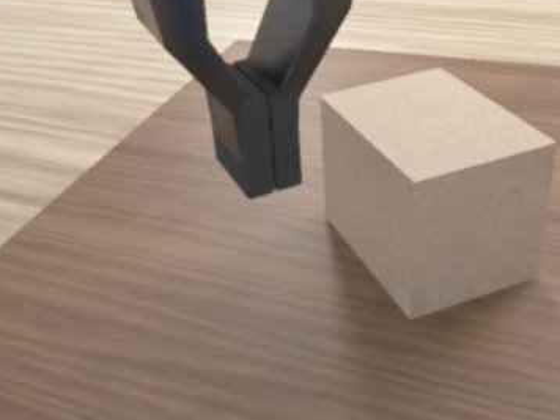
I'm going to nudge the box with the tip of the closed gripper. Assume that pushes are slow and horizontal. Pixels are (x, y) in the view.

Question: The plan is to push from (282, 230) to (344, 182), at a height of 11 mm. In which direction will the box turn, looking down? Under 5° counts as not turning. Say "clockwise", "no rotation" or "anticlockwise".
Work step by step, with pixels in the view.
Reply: In the view, it goes mostly right.
The center of mass is at (426, 183). Projected to the push's height, it's at (424, 218).
The push's line passes above the center of mass.
Pushing right, above the center of mass, turns it clockwise.
Answer: clockwise
